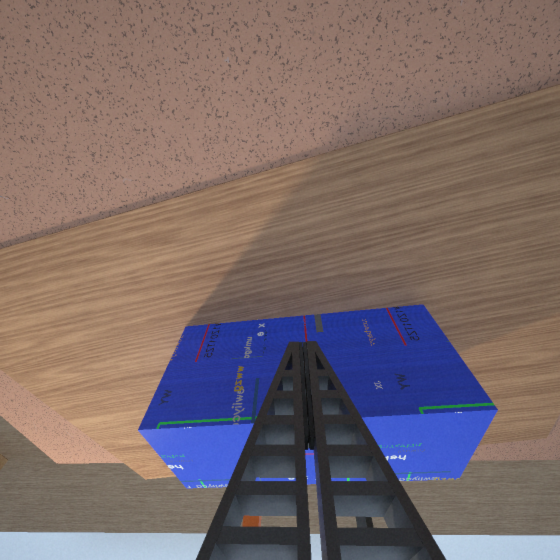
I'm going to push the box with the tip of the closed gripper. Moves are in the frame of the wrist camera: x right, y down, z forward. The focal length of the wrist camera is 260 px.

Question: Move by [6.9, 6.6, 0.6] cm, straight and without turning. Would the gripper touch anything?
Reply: No
